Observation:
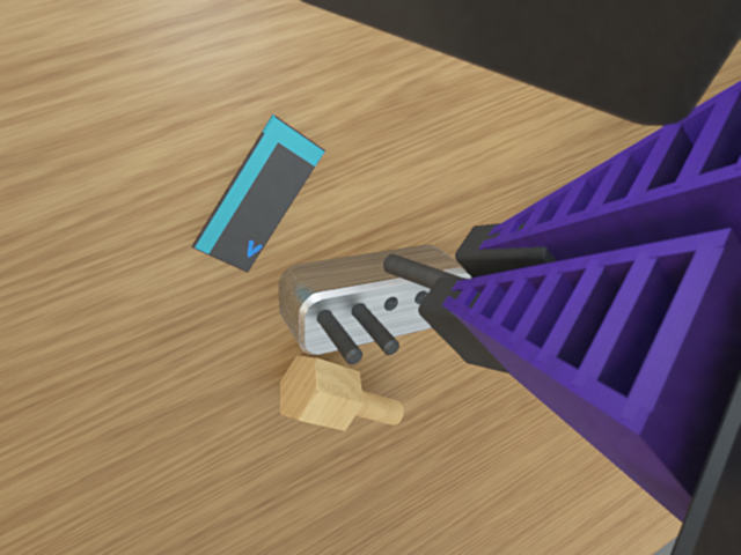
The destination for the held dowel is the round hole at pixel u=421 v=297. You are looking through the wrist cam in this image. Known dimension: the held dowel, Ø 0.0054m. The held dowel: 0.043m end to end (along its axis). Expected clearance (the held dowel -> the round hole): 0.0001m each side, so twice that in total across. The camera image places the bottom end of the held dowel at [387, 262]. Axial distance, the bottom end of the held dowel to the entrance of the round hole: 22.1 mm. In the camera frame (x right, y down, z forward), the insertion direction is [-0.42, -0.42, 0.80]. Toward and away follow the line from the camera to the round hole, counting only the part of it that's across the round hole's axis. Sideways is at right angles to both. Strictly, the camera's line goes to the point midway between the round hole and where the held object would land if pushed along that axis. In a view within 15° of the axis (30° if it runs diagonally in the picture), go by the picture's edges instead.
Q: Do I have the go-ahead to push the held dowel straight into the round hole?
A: No. Swing the held dowel's rear end 17° down in the image and 14° towards the camera, pivoting on its tip. Shift the held dowel 1.3 mm down in the image and 39.3 mm away from the camera. Then push it straight in.

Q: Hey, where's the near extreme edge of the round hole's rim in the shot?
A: [417, 293]

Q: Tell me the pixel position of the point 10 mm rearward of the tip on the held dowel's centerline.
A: [417, 273]

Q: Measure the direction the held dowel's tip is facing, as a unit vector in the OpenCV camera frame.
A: [-0.73, -0.28, 0.62]

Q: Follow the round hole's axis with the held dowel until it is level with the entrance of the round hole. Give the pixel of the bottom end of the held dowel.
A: [353, 232]
